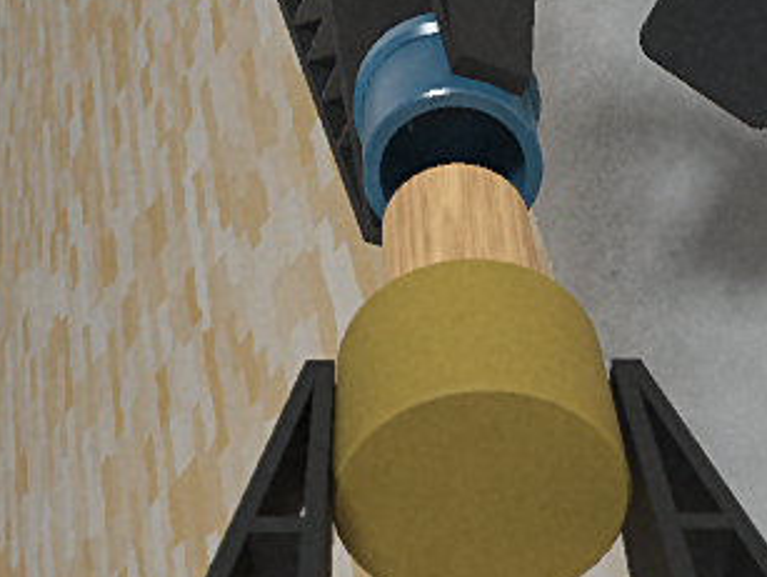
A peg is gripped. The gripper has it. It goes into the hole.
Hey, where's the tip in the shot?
[455, 229]

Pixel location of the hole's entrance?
[452, 173]

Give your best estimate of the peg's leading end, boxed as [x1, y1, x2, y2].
[382, 164, 529, 291]

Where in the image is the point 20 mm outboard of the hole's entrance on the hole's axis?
[459, 252]

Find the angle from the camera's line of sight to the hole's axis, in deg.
28 degrees

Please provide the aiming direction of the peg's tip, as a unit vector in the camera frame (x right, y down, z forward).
[-0.02, -0.57, 0.82]

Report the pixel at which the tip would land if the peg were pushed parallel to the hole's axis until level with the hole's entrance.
[453, 205]

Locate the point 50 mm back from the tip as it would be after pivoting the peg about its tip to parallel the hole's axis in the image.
[477, 482]

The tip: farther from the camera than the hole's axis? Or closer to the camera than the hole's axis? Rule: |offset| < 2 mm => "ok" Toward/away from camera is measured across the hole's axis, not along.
Farther

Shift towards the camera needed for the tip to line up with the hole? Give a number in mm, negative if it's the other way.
4.9
